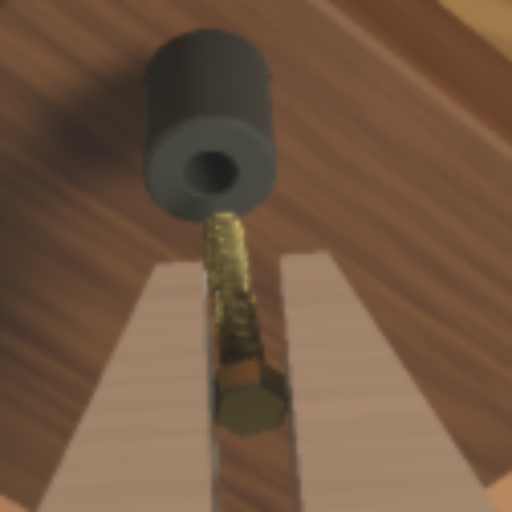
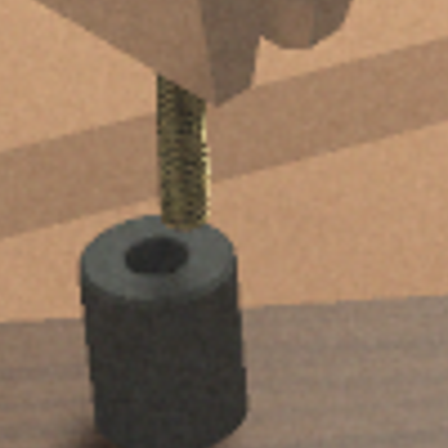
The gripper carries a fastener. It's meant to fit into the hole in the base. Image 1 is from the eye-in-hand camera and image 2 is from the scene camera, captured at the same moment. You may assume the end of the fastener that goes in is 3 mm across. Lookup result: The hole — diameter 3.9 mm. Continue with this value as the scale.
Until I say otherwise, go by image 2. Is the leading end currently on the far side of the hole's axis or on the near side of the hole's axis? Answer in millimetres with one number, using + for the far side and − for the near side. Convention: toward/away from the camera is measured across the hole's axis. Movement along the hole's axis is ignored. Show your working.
Image 2: leading end at (184, 218), hole at (156, 256)
Image 1: leading end at (220, 227), hole at (209, 174)
Let g be the gap along the axis, d the offset away from image 2's camera, and s the offset to the right in image 2
s ≈ 1.9 mm
In image 2 it looks 2.1 mm out along the axis: 0.82 g + 0.57 d = 2.1
In image 1 it looks 3.8 mm out along the axis: 0.6 g - 0.6 d + 0.53 s = 3.8
Solving: g = 3.4 mm, d = -1.2 mm
Answer: -1.2
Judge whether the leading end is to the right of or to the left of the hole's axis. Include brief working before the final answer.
Leading end at (184, 218), hole at (156, 256)
Gap along the axis ≈ 3.4 mm
Pushed straight in, it lands at (188, 264)
Its miss has a component of 31.2 px right
Scale that way ≈ 16.41 px/mm
Offset = 31.2 / 16.41 = 1.9 mm
Answer: Right
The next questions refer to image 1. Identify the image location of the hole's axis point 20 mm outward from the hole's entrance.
(218, 363)
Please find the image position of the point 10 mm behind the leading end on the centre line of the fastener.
(235, 319)
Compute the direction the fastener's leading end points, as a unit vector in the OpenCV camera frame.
[0.00, -0.68, 0.73]
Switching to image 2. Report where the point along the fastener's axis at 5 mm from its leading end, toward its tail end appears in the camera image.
(182, 146)
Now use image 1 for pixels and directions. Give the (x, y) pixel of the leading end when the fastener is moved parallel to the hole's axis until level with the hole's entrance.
(218, 198)
